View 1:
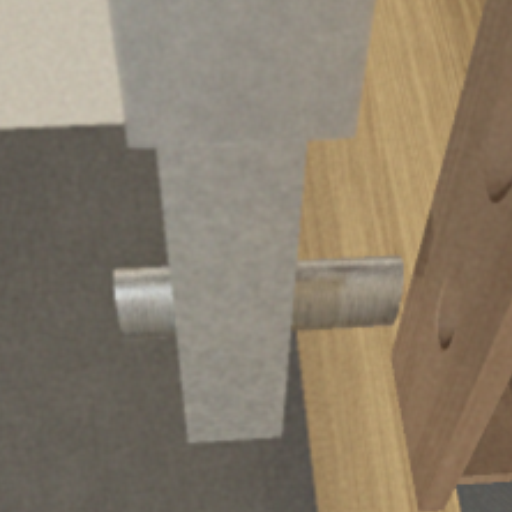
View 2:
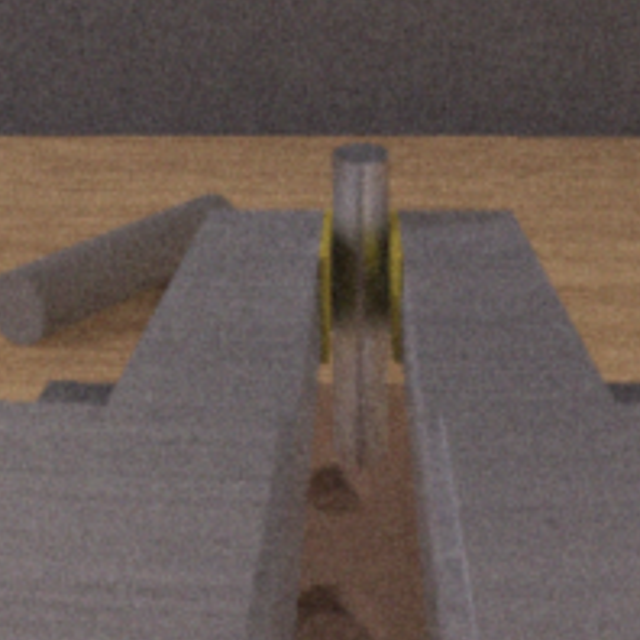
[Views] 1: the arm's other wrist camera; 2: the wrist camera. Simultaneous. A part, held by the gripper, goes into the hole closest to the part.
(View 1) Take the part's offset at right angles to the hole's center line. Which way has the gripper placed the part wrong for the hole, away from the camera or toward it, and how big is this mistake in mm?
Away from the camera, 1 mm.

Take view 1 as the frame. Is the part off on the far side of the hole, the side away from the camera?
Yes

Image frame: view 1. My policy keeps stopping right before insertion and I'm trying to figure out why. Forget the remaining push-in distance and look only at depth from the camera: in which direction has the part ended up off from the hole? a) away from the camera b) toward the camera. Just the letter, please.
a

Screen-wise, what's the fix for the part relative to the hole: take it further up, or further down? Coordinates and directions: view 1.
Take it further down on the screen.

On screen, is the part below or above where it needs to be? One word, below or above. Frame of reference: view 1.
above
